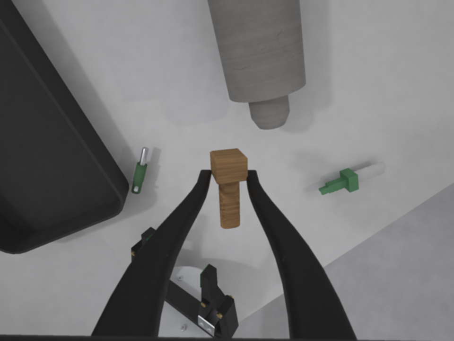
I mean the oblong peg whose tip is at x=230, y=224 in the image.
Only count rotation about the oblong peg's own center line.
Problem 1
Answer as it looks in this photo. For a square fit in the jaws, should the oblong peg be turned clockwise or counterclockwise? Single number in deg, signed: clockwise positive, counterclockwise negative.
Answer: +15

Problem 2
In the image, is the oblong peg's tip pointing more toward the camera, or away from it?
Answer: Away

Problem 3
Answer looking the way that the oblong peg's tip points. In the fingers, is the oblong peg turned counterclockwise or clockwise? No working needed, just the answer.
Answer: Counterclockwise
